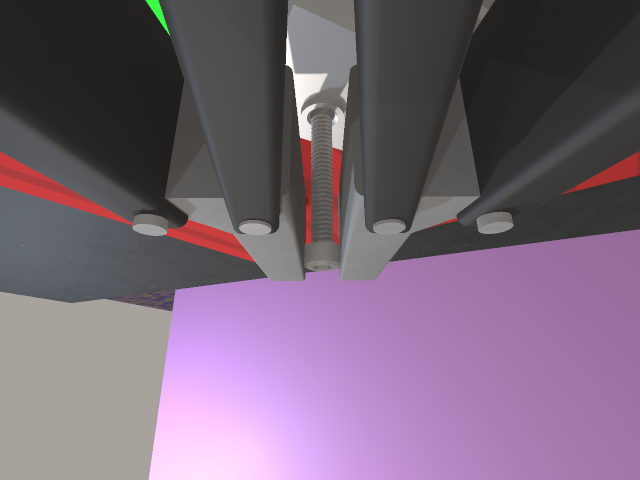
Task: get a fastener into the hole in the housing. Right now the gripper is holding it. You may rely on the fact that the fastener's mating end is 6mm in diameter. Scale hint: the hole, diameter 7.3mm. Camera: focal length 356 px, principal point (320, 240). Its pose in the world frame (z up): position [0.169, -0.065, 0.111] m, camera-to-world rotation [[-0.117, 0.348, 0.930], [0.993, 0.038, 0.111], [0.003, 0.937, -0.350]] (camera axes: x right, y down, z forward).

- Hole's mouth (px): (322, 118)
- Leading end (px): (321, 119)
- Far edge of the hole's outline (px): (322, 126)
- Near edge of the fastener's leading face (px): (321, 113)
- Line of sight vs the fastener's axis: 54°
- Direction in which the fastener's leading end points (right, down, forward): [0.00, -0.95, 0.31]
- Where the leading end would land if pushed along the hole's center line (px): (321, 115)

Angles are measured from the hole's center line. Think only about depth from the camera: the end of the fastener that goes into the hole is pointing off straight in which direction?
Toward the camera

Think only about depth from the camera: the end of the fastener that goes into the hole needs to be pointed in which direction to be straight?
Away from the camera

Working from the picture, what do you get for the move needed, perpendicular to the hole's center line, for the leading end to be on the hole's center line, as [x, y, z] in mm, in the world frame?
[1.1, 0.4, 0.0]

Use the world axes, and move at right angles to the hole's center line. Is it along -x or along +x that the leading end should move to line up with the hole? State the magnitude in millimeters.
1 mm +x

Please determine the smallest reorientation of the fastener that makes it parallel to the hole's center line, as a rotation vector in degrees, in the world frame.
[0, -3, 0]
